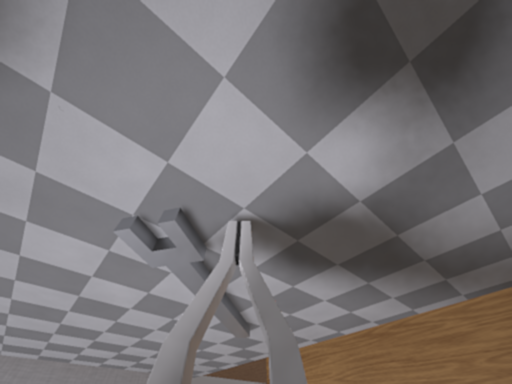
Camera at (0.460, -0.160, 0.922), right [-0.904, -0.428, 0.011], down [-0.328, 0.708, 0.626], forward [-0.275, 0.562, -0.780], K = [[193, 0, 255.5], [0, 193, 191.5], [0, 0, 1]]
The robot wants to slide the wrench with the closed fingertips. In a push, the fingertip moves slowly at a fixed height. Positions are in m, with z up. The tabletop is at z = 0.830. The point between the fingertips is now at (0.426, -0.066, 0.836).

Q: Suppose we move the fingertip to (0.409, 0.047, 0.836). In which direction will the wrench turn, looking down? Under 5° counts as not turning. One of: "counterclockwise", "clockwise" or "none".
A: none

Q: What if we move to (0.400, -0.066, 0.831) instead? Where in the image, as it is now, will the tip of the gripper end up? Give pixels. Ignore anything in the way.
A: (273, 231)

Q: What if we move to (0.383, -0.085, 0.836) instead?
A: (309, 227)
